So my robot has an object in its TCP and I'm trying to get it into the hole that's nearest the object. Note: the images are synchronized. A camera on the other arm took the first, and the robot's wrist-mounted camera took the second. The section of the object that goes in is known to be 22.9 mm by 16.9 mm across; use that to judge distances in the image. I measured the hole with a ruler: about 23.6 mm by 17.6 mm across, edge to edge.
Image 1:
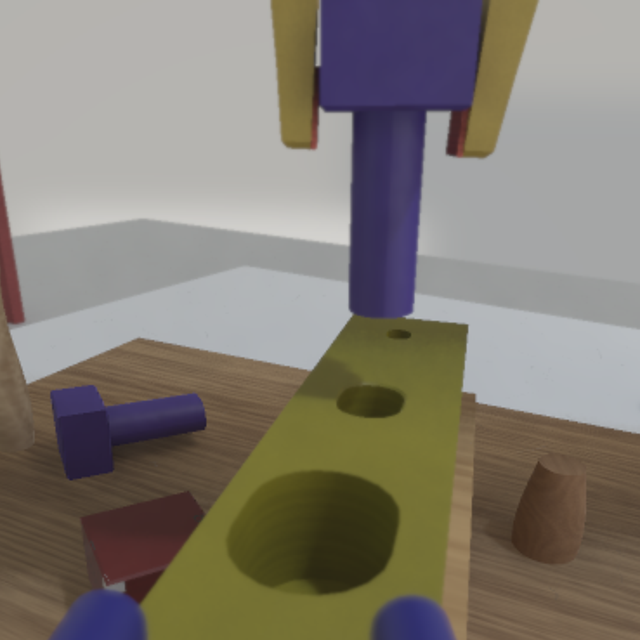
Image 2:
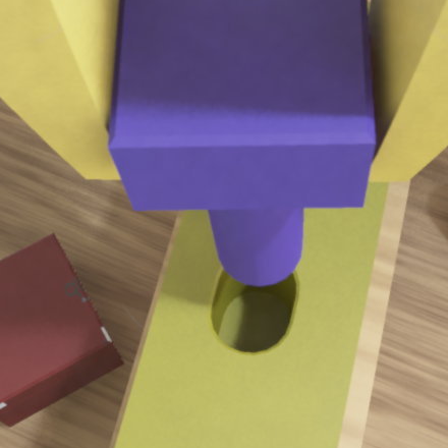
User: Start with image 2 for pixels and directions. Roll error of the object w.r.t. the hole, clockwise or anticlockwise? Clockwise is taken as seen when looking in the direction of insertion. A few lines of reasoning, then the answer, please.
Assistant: Across its lower end, its midline runs from (216, 231) to (302, 230)
Matched to the hole, that would run from (218, 222) to (301, 239)
So it's rolled about 13° anticlockwise
Answer: Anticlockwise
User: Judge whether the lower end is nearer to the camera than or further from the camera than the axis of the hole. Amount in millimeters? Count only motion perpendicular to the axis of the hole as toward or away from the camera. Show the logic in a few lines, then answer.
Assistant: Image 2: lower end at (259, 230), hole at (253, 299)
Image 1: lower end at (380, 306), hole at (370, 398)
Let g be the gap along the axis, d the offset away from image 2's camera, and s the offset to the right in image 2
s ≈ 1.2 mm
In image 2 it looks 13.6 mm out along the axis: 0.31 g + 0.95 d - 0.01 s = 13.6
In image 1 it looks 24.8 mm out along the axis: 0.92 g + 0.39 d + 0.04 s = 24.8
Solving: g = 24.2 mm, d = 6.4 mm
Answer: Further, 6.4 mm
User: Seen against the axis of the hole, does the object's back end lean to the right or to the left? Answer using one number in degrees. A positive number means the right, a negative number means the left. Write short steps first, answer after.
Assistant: Lower end at (259, 230)
50 mm back along its center line: (247, 101)
If it were straight, that would be at (260, 99)
The difference has a component of 13.1 px to the left
At about 6.92 px/mm, that's 13.1 / 6.92 = 1.9 mm
Its back end leans asin(1.9 / 50) = 2° that way, so its lower end points to the right
Answer: -2
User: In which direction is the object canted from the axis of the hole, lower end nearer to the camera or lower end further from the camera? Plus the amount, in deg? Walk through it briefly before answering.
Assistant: If it were straight, the object would be seen about 22° from end-on
It's seen about 22° from end-on
Its back end leans 22 - 22 = 0°
Answer: 0°
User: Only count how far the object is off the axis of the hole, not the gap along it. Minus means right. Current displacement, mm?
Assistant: -1.2 mm
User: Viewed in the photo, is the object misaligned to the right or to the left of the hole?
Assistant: Right
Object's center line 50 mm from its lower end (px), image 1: (389, 96)
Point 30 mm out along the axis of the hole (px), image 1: (379, 290)
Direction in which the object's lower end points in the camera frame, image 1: [0.01, 0.90, 0.43]
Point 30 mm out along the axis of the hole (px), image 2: (253, 251)
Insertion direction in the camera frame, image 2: [0.02, 0.39, 0.92]
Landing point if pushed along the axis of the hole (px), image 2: (259, 272)
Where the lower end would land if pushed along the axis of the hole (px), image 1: (373, 390)
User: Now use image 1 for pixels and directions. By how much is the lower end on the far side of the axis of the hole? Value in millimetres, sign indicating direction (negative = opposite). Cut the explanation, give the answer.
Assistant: 6.6
